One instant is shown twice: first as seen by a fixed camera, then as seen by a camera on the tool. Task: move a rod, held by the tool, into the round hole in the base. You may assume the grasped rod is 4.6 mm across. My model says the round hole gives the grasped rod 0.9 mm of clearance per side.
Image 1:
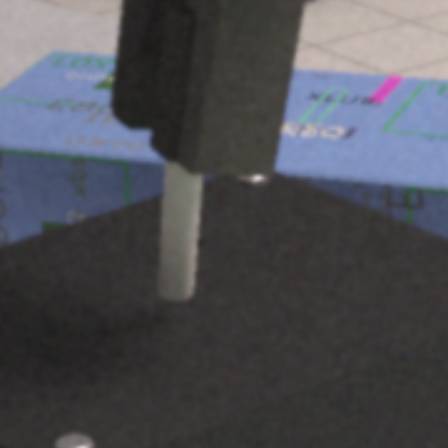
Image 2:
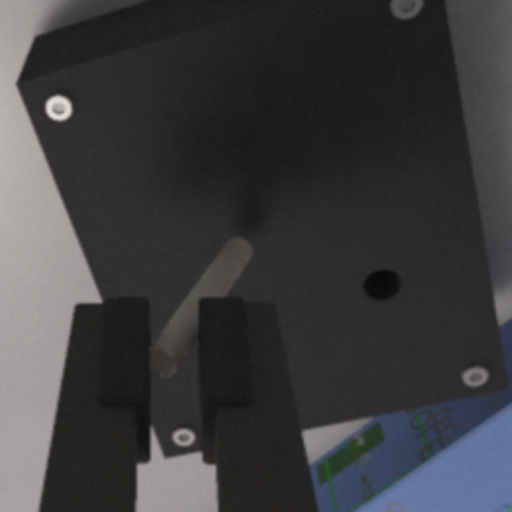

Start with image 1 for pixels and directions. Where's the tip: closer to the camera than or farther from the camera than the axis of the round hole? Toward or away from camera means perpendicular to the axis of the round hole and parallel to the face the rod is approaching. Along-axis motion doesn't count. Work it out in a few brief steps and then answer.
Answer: Image 1: tip at (175, 290), round hole at (179, 244)
Image 2: tip at (239, 249), round hole at (382, 285)
Let g be the gap along the axis, d the offset away from image 1's camera, and s the offset to the right in image 1
s ≈ -0.9 mm
In image 1 it looks -5.9 mm out along the axis: 0.92 g + 0.38 d = -5.9
In image 2 it looks -19.3 mm across the axis (right is positive): 0.74 d - 0.68 s = -19.3
Solving: g = 4.7 mm, d = -26.9 mm
=> Closer

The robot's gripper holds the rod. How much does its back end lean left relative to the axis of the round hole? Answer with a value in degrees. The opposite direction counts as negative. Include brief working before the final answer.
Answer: Tip at (175, 290)
20 mm back along its center line: (183, 176)
If it were straight, that would be at (167, 146)
The difference has a component of 14.0 px right
At about 7.9 px/mm, that's 14.0 / 7.9 = 1.8 mm
Its back end leans asin(1.8 / 20) = 5° that way, so its tip points left
=> -5

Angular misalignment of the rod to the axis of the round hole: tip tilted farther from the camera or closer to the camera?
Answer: Farther

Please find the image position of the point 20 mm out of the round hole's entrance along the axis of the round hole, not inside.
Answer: (172, 112)

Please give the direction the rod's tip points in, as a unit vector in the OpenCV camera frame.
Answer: [-0.02, 0.74, 0.67]

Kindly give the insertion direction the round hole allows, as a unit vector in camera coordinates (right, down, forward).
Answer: [0.06, 0.93, 0.35]

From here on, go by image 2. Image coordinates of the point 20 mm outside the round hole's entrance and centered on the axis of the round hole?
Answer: (408, 355)

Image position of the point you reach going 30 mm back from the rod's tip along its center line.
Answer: (174, 343)

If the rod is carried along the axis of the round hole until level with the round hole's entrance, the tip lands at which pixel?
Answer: (237, 235)

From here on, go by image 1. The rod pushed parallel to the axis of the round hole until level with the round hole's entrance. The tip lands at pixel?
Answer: (177, 323)
